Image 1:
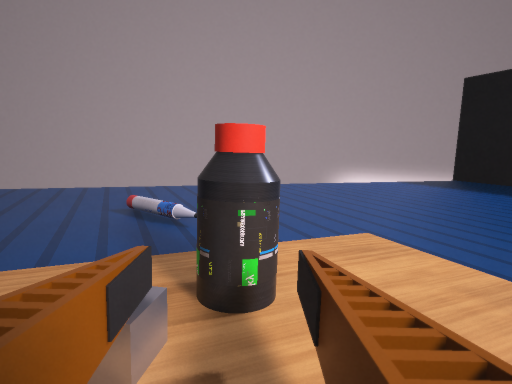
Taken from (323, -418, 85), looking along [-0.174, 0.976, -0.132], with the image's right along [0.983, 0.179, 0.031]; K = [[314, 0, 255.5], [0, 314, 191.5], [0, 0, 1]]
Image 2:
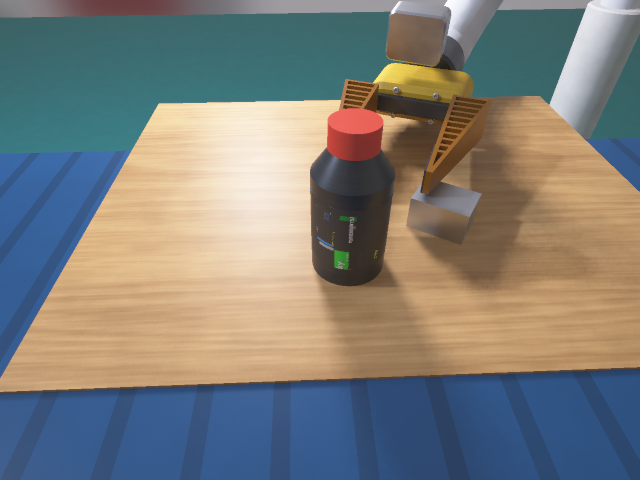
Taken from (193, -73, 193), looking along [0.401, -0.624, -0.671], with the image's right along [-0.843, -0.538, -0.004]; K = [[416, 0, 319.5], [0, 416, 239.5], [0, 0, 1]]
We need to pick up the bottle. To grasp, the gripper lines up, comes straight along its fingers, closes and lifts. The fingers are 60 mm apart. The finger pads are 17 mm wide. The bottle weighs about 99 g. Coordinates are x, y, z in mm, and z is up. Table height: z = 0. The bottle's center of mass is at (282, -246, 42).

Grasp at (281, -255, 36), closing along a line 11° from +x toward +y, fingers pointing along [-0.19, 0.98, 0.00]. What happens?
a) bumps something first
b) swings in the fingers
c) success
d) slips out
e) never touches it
a
